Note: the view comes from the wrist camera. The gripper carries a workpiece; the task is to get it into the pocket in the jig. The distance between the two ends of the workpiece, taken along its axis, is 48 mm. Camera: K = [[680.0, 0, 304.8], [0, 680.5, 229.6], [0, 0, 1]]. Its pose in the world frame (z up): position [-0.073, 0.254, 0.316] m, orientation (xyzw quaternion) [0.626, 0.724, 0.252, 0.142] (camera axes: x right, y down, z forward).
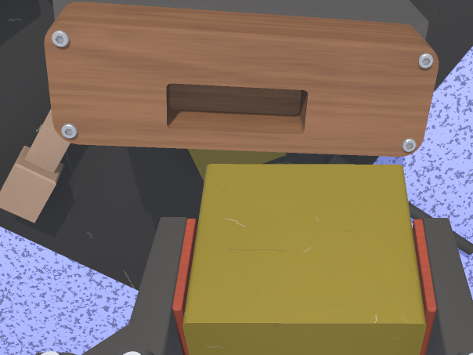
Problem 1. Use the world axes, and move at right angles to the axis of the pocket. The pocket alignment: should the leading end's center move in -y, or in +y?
-y
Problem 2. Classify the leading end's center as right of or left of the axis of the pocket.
right
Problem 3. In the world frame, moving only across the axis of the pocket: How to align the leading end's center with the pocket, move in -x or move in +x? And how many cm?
1.37 cm +x
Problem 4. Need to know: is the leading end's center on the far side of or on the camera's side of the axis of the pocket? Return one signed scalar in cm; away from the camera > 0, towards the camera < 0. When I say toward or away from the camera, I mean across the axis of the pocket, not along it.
-0.96
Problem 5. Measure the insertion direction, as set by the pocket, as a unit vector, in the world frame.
[0.00, 0.00, -1.00]
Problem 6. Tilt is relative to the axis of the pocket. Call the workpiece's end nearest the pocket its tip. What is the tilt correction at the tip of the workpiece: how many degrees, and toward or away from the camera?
13.2° away from the camera
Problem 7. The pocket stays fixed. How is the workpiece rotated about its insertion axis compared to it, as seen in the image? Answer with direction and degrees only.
counterclockwise 6.2 degrees
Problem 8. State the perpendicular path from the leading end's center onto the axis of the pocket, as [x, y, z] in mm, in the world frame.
[13.7, -13.5, 0.0]
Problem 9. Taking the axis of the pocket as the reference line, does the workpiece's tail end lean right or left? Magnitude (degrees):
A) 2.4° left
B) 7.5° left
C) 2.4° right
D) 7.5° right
B
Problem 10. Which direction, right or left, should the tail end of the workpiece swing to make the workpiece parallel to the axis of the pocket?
right
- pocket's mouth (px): [237, 109]
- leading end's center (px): [304, 188]
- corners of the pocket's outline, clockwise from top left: [166, 83], [308, 90], [303, 134], [166, 128]
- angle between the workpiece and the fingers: 0.0°
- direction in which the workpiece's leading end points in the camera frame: [0.00, -0.73, 0.68]
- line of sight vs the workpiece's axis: 43.3°
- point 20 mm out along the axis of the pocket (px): [239, 133]
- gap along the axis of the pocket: 7.89 cm
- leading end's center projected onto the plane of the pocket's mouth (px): [280, 78]
